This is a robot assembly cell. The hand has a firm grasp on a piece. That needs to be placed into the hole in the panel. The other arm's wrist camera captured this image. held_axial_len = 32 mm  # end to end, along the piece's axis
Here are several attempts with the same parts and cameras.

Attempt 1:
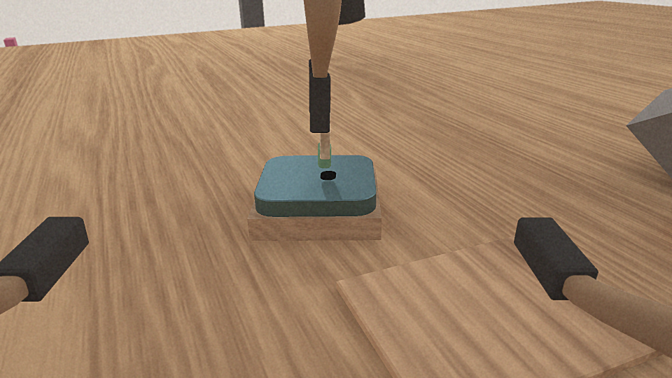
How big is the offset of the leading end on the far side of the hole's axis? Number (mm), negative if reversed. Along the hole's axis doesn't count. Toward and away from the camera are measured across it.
0

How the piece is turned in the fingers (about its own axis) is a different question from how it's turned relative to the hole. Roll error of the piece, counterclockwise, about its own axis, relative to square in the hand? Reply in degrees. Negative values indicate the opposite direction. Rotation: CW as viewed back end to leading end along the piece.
0

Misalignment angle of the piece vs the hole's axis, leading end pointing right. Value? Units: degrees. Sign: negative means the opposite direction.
-2

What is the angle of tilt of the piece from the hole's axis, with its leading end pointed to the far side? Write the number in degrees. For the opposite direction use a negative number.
3
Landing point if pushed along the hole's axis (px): (324, 175)

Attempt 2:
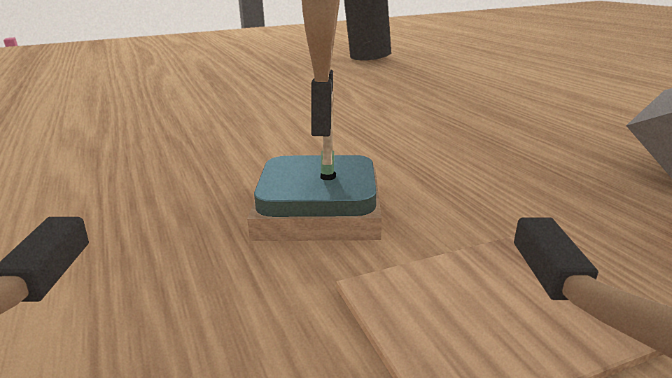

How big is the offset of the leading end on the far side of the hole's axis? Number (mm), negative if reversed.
3

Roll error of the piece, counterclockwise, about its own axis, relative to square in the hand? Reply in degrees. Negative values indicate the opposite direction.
0

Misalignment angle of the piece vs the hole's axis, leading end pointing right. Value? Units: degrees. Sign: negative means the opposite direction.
-3

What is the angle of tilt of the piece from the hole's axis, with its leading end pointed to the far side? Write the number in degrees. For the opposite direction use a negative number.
-3
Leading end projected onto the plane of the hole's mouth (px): (327, 172)

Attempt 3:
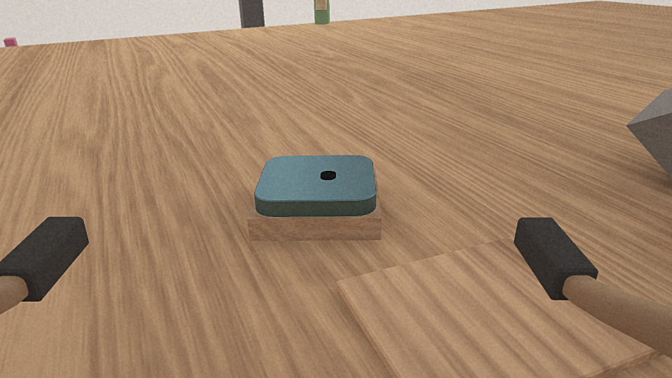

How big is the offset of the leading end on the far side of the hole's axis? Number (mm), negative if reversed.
0

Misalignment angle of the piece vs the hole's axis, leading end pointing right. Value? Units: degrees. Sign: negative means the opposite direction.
0

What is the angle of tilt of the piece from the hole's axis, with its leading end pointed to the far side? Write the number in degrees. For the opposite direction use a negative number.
0
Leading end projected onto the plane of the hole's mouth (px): (327, 175)

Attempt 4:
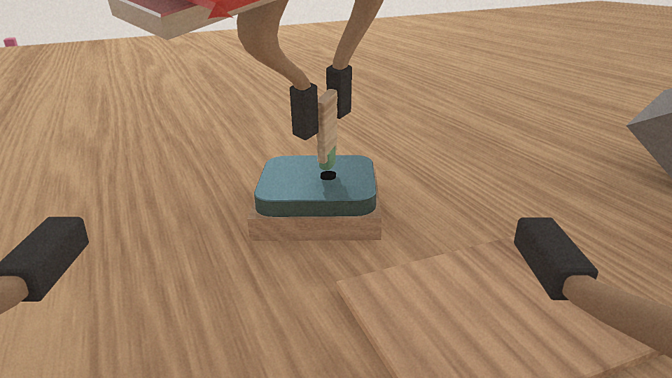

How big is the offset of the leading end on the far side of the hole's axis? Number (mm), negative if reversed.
3

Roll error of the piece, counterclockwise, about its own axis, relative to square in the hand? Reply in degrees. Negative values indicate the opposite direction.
14

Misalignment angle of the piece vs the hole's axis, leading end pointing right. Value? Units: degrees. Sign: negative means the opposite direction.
-1

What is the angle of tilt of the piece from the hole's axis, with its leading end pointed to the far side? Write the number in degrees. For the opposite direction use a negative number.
14
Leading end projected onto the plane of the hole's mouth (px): (327, 172)

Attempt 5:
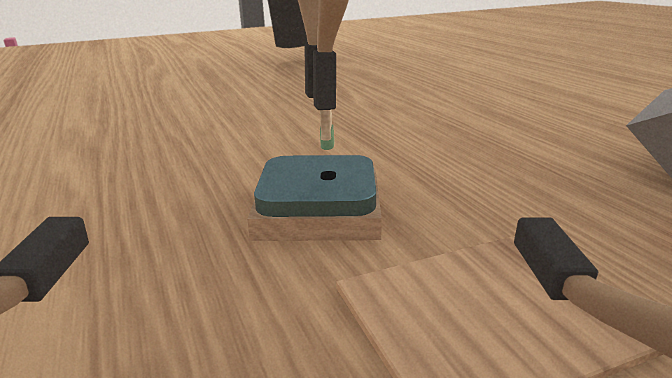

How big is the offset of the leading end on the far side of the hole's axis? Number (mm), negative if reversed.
4

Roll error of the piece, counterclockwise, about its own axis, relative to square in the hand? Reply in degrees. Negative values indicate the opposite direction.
-16

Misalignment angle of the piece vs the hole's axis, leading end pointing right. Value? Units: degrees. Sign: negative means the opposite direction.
1

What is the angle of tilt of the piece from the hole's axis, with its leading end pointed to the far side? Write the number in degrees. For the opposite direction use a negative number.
3
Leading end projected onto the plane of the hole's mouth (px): (328, 171)

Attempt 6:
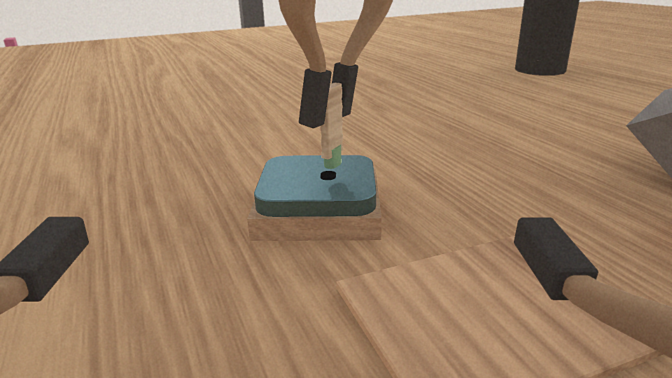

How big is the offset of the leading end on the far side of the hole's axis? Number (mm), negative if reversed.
-2

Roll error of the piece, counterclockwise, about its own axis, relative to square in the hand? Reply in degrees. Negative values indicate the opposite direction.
0

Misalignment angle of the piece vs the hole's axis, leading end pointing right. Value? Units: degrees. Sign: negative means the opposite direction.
0

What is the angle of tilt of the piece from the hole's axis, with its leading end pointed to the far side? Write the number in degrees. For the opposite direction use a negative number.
0
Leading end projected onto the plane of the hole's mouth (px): (333, 177)

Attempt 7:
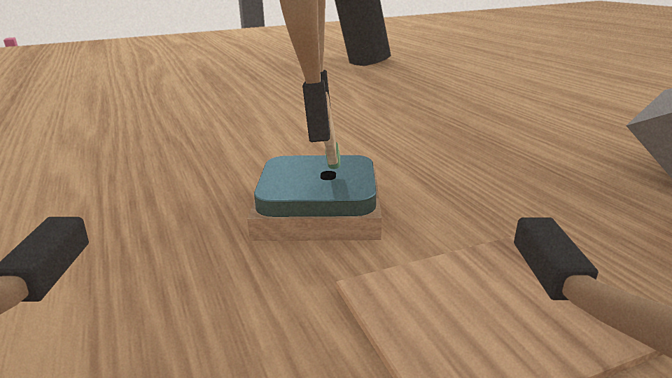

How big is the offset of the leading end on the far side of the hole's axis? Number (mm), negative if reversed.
3

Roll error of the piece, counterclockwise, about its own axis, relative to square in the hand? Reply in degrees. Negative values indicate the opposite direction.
-2

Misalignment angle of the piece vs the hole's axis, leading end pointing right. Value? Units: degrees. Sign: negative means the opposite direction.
7

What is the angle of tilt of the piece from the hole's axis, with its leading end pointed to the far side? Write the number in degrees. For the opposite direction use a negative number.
23
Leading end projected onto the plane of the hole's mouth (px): (334, 171)

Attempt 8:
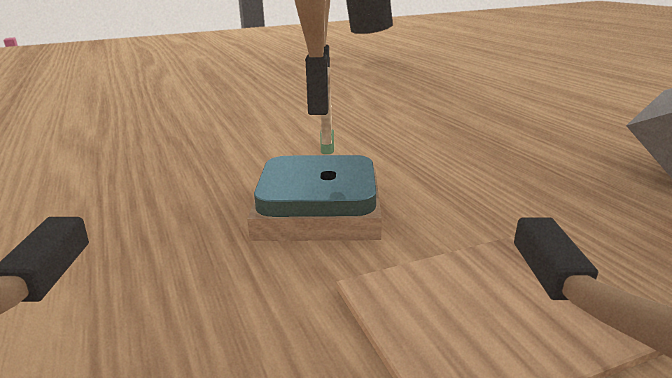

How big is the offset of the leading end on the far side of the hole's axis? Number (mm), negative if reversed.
0

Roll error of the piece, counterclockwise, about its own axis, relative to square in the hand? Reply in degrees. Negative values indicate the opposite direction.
0

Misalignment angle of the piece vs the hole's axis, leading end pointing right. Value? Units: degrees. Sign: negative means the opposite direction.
0

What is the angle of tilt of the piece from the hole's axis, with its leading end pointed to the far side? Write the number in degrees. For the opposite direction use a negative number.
0
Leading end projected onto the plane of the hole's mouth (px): (328, 175)
